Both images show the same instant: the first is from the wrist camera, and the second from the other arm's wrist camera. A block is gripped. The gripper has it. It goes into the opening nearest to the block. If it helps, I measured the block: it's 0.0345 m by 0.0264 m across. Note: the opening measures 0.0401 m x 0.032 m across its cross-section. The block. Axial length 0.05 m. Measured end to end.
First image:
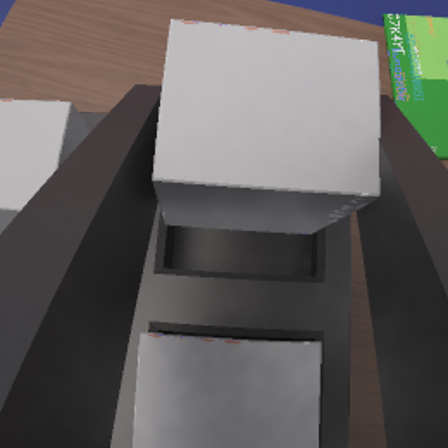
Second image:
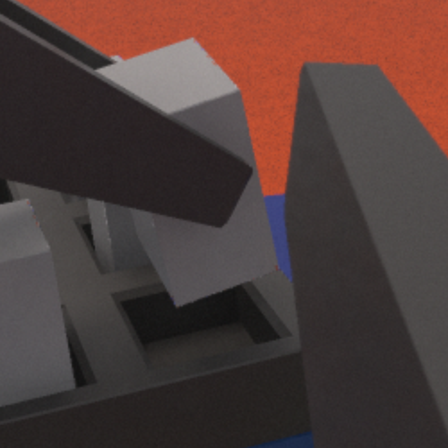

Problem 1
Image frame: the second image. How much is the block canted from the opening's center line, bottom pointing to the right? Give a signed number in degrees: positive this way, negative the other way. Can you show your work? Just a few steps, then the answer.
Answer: Bottom at (206, 254)
30 mm back along its center line: (180, 152)
If it were straight, that would be at (191, 142)
The difference has a component of 12.3 px to the left
At about 4.17 px/mm, that's 12.3 / 4.17 = 2.9 mm
Its rear end leans asin(2.9 / 30) = 6° that way, so its bottom points to the right
Answer: 6
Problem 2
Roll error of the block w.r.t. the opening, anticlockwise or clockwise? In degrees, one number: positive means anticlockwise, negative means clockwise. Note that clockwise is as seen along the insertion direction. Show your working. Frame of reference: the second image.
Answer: Across its bottom, its midline runs from (156, 272) to (255, 236)
Matched to the opening, that would run from (156, 271) to (255, 237)
So it's rolled about 1° anticlockwise
Answer: 1
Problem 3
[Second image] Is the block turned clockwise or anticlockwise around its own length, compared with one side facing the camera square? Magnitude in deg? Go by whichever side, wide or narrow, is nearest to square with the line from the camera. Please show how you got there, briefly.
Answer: Across its bottom, its midline runs from (156, 272) to (255, 236)
Square to the camera, that would run from (155, 266) to (257, 241)
So it's rolled about 10° anticlockwise
Answer: 10 degrees anticlockwise
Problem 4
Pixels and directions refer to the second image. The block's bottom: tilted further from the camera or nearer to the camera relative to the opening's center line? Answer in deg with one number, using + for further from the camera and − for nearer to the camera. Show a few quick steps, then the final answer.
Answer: If it were straight, the block would be seen about 65° from end-on
It's seen about 57° from end-on
Its rear end leans 65 - 57 = 8° nearer to the camera, so its bottom points further from the camera
Answer: 8
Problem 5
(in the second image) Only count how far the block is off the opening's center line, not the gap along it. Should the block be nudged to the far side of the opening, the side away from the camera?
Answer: No
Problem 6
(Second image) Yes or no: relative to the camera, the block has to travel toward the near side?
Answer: Yes
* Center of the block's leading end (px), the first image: (241, 175)
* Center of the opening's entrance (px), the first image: (242, 212)
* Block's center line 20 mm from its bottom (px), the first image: (251, 154)
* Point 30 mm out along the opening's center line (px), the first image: (240, 171)
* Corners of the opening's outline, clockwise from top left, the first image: (174, 152), (318, 160), (317, 275), (161, 266)
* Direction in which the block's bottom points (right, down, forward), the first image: [-0.16, 0.29, 0.94]
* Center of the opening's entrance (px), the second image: (196, 313)
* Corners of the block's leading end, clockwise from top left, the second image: (138, 239), (232, 205), (279, 270), (176, 308)
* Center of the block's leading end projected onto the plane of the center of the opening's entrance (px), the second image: (213, 309)
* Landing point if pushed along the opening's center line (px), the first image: (242, 196)
